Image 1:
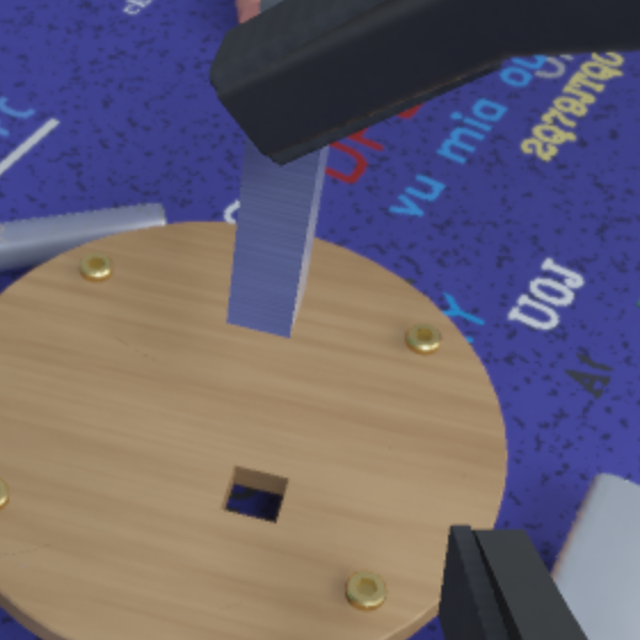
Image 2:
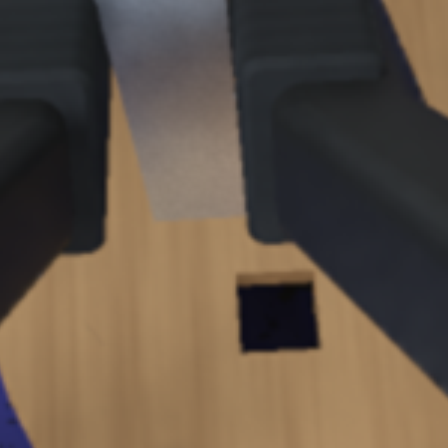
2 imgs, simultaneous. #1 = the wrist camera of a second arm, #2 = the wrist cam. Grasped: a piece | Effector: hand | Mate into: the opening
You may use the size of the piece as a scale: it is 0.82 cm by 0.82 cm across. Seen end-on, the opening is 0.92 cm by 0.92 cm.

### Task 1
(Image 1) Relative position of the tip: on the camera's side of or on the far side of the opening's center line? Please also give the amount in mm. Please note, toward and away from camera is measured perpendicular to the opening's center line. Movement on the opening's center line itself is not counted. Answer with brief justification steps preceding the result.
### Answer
Image 1: tip at (265, 307), opening at (255, 493)
Image 2: tip at (197, 174), opening at (277, 311)
Let g be the gap along the axis, d the offset away from image 1's camera, and s the offset to the right in image 1
s ≈ -1.2 mm
In image 1 it looks 23.6 mm out along the axis: 0.58 g + 0.81 d = 23.6
In image 2 it looks -7.8 mm across the axis (right is positive): 0.96 d + 0.29 s = -7.8
Solving: g = 51.5 mm, d = -7.8 mm
Final answer: Camera's side, 7.8 mm
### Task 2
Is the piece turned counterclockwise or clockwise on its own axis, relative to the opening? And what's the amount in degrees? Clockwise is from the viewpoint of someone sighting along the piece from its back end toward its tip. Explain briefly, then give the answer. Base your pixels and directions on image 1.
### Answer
Across its tip, its midline runs from (234, 299) to (297, 314)
Matched to the opening, that would run from (234, 299) to (297, 314)
So it's rolled about 0°
Final answer: 0 deg
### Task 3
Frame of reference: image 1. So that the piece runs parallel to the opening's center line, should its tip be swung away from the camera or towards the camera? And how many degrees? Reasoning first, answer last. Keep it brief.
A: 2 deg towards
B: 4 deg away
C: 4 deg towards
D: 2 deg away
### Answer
If it were straight, the piece would be seen about 44° from end-on
It's seen about 42° from end-on
Its back end leans 44 - 42 = 2° towards the camera, so its tip points away from the camera
Final answer: A
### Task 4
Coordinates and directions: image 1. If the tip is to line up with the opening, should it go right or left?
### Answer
Right
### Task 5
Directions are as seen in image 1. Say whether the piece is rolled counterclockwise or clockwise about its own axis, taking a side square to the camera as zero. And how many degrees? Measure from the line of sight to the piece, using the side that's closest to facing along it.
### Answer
Clockwise, 8 deg
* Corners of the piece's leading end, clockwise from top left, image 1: (242, 277), (304, 292), (289, 338), (226, 322)
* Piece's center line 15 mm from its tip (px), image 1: (277, 222)
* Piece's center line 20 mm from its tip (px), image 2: (185, 103)
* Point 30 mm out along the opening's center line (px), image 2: (281, 236)
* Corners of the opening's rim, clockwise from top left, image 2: (235, 274), (314, 269), (321, 349), (240, 353)
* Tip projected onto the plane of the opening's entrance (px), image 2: (209, 315)
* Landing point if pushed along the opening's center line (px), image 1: (243, 533)
